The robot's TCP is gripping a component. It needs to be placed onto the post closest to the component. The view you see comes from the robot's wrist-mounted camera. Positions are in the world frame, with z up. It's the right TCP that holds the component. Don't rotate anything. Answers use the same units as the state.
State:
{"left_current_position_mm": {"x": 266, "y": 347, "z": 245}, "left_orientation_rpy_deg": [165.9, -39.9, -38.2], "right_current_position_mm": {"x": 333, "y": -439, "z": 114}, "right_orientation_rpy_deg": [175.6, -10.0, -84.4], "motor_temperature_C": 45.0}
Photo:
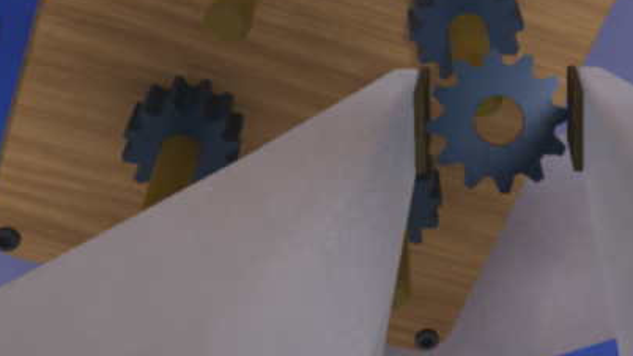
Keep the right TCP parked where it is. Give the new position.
{"x": 333, "y": -439, "z": 114}
